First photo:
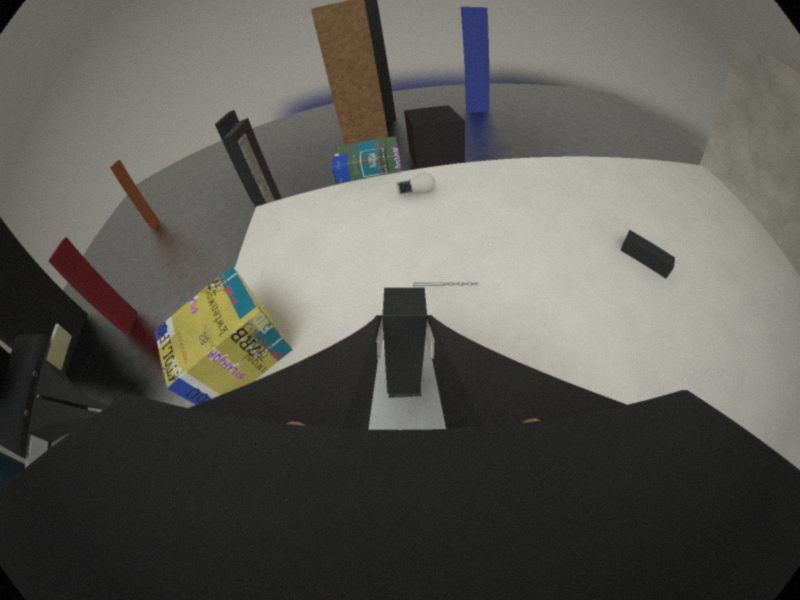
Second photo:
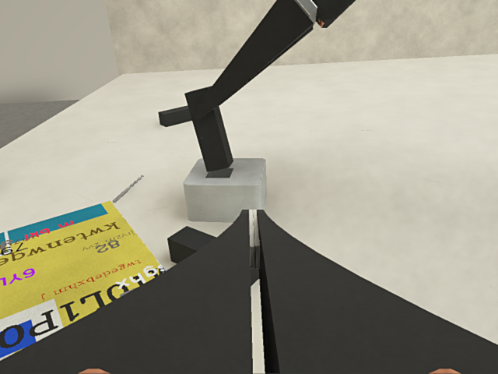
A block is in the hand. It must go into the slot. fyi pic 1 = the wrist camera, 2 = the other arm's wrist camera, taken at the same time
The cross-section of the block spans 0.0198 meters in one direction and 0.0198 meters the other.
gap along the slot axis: 6 mm
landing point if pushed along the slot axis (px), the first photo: (404, 383)
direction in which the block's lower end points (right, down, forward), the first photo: [0.00, 0.75, 0.66]
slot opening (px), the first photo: (404, 381)
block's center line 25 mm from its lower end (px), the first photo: (403, 356)
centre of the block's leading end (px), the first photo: (403, 380)
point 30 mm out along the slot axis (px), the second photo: (216, 139)
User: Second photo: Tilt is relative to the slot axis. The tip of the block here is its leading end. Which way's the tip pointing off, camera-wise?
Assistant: Toward the camera.
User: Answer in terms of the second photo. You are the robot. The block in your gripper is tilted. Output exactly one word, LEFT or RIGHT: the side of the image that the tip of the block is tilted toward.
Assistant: RIGHT
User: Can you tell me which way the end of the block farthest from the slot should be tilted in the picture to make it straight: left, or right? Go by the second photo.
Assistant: Right
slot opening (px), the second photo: (219, 172)
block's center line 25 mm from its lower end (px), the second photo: (212, 138)
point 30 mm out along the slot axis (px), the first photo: (398, 363)
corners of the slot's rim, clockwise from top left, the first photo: (388, 368), (420, 366), (421, 396), (388, 397)
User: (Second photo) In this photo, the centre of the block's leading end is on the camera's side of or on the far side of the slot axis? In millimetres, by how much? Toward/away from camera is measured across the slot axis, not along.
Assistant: 0 mm
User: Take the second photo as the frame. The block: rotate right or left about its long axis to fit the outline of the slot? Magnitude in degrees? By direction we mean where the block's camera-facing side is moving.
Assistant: 0°
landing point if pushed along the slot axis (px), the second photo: (221, 172)
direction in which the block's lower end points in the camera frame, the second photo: [0.24, 0.93, 0.28]
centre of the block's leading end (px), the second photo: (220, 166)
